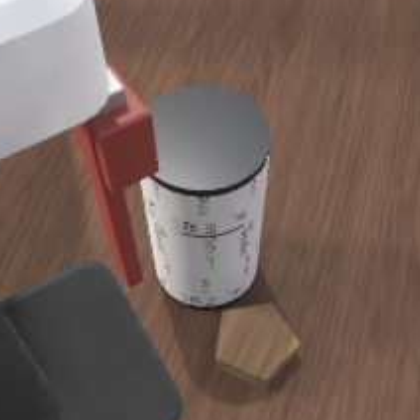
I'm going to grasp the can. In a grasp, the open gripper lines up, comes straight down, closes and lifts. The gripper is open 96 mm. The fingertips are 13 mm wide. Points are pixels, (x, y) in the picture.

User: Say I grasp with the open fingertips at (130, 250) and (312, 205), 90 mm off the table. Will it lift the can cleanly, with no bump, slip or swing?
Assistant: No.
